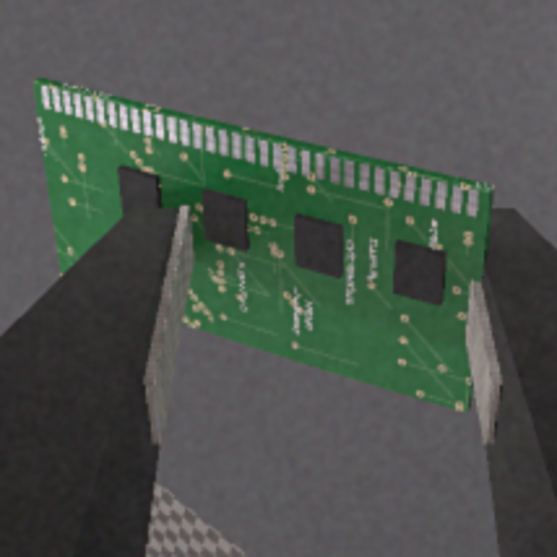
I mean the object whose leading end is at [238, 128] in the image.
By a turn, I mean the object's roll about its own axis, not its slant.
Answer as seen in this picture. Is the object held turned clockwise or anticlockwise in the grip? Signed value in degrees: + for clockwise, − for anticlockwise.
25.7
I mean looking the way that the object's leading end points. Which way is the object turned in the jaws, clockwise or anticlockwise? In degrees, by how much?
Anticlockwise, 25.7°
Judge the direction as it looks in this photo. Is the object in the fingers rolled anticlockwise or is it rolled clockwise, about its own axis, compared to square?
Clockwise
